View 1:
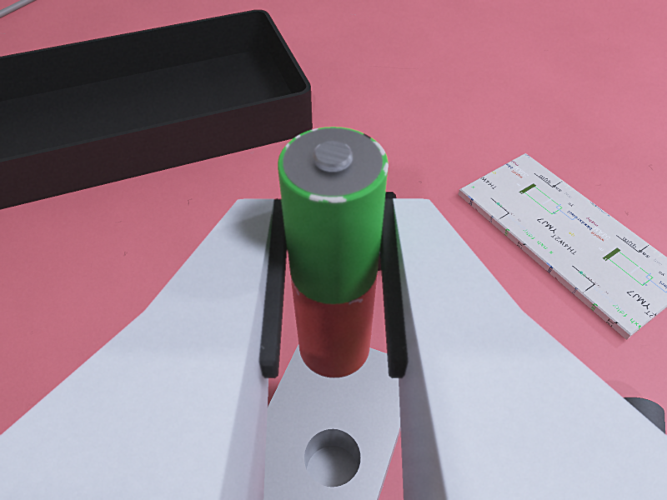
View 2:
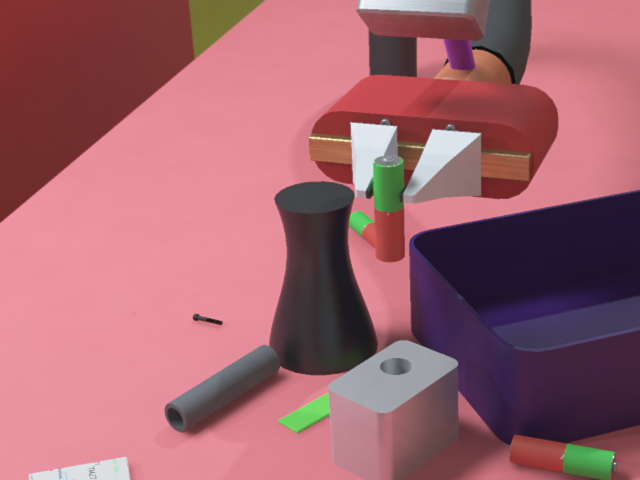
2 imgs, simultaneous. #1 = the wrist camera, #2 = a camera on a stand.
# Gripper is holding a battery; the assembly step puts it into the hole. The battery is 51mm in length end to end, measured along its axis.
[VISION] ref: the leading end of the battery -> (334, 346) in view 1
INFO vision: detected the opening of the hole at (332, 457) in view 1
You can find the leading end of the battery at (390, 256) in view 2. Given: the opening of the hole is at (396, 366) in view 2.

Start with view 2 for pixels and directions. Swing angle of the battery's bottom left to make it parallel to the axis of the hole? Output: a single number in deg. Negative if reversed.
0
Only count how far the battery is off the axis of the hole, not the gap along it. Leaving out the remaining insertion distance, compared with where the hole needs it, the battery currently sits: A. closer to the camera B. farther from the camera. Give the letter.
A
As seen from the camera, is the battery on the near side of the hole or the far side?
near
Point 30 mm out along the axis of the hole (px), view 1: (332, 419)
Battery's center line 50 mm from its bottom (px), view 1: (332, 160)
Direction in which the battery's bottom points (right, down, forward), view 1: [0.01, 0.62, 0.78]
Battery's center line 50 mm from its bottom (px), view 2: (387, 160)
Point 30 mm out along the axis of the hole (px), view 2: (394, 314)
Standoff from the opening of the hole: 63.6 mm
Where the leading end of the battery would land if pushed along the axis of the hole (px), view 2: (393, 368)
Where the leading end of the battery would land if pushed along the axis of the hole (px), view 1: (334, 448)
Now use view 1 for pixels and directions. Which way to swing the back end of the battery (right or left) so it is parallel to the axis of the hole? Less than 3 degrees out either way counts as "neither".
neither
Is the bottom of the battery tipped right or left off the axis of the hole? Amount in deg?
0 degrees
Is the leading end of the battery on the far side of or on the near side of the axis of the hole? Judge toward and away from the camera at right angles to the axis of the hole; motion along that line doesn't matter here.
Far side
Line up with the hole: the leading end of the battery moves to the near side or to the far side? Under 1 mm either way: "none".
Near side
